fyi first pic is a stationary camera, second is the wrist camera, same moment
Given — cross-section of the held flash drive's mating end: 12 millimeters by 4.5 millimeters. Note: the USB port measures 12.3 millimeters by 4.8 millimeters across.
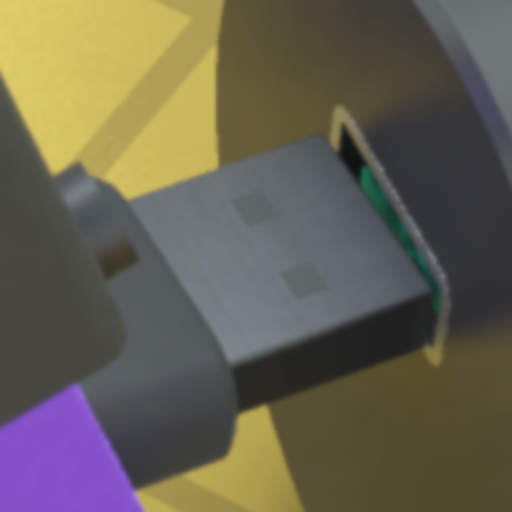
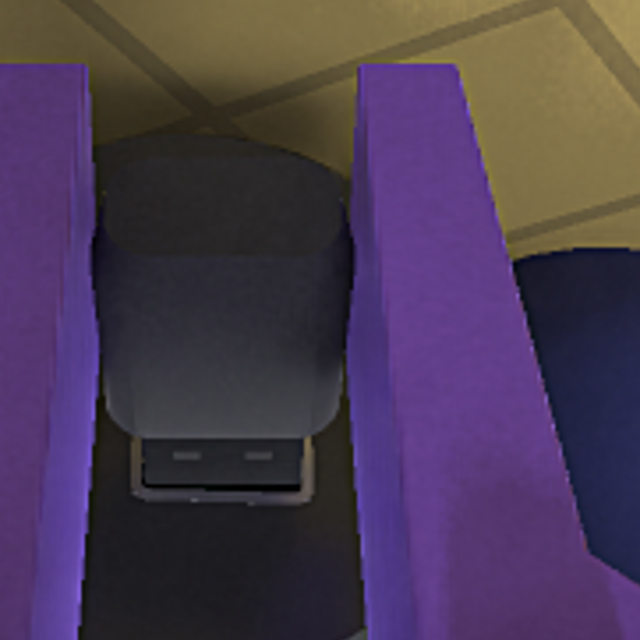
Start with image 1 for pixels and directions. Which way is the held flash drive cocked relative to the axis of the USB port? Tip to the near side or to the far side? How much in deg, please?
far side, 2°
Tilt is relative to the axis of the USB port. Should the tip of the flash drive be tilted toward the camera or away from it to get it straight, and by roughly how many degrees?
Toward the camera, 2°
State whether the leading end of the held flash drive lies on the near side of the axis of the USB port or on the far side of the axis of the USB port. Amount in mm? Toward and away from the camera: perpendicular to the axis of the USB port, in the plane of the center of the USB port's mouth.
0.0 mm
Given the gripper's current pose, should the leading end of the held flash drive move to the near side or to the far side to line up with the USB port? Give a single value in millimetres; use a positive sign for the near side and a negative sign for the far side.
0.0
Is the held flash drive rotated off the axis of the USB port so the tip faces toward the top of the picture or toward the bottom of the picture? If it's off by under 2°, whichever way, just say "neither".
up
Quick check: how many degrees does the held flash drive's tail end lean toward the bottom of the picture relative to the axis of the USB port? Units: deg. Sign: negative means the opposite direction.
4
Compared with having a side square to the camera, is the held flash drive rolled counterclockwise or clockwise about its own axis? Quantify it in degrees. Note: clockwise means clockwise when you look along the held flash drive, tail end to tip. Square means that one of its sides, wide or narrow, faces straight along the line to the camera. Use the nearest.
counterclockwise, 36°
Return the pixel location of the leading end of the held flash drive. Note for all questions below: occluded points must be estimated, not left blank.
(376, 237)
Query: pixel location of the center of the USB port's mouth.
(387, 234)
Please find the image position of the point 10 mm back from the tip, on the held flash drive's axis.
(200, 299)
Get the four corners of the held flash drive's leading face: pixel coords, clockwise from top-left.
(322, 128), (438, 291), (430, 348), (316, 186)
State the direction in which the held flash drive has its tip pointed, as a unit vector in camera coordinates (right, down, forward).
[0.93, -0.31, 0.20]
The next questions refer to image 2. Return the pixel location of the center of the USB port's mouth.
(222, 461)
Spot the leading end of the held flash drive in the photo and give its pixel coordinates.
(222, 457)
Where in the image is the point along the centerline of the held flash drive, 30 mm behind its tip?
(222, 266)
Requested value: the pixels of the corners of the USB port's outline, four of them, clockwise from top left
(143, 429), (300, 434), (302, 493), (141, 488)
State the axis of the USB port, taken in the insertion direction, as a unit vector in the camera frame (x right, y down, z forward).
[-0.08, 0.57, 0.82]
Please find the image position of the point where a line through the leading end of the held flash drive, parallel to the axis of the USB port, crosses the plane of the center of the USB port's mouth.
(222, 460)
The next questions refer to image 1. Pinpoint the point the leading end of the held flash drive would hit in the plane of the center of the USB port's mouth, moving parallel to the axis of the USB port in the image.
(387, 234)
